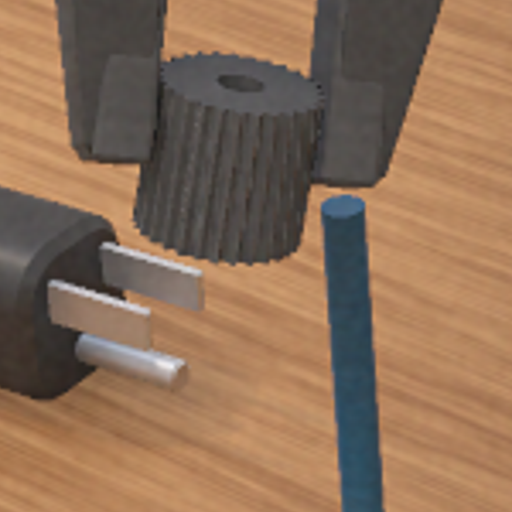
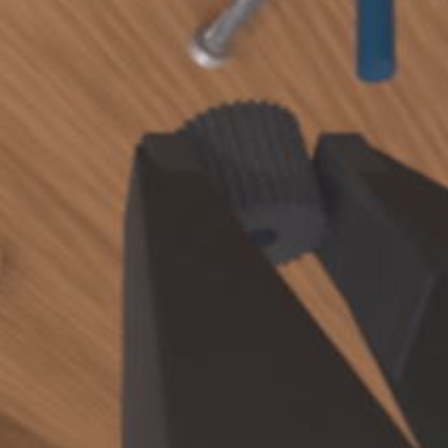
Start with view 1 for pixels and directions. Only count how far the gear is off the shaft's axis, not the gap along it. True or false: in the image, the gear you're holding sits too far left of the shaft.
True

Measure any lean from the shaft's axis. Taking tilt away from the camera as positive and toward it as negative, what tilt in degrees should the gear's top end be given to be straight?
-6°

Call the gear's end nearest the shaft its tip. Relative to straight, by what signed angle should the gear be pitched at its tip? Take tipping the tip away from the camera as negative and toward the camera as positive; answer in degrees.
-6°

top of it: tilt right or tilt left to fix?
left

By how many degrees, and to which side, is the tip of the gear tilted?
13° to the left

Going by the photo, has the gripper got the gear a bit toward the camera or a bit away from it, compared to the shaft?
A bit toward the camera, 14.9 mm.

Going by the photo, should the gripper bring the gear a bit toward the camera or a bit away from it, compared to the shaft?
A bit away from the camera, 14.9 mm.

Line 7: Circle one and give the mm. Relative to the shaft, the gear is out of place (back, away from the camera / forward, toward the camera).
Forward, toward the camera, 14.9 mm
